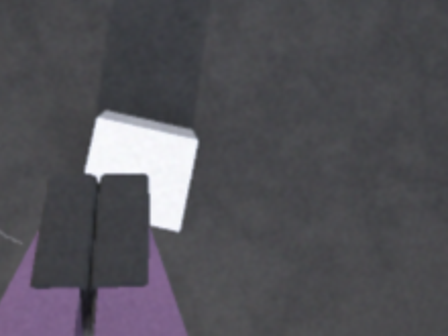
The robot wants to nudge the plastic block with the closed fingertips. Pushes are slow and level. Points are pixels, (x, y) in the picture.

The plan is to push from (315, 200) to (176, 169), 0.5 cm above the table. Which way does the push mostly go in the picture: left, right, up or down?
left

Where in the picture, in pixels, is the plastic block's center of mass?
(139, 165)

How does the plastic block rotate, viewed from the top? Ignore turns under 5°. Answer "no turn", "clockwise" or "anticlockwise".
no turn
